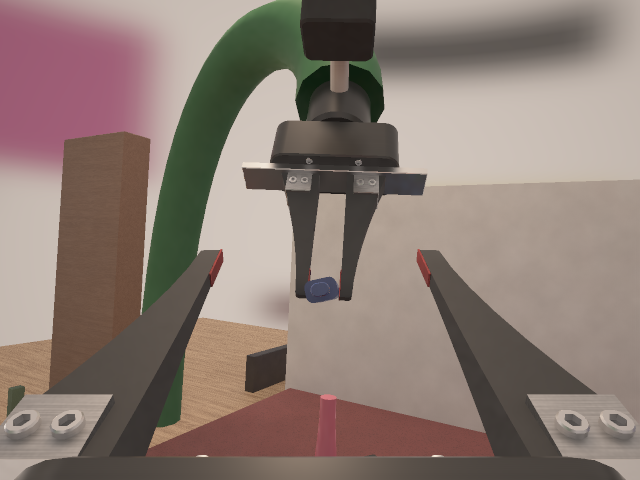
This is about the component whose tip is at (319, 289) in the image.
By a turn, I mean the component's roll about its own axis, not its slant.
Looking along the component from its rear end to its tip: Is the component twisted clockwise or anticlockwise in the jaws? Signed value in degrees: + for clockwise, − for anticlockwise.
+15
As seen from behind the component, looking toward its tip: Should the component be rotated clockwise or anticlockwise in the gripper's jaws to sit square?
Anticlockwise
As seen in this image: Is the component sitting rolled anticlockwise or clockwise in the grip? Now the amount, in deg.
15° anticlockwise
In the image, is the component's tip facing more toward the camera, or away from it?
Toward
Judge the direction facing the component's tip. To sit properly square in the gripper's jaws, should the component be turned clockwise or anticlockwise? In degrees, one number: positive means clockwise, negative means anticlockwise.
+15
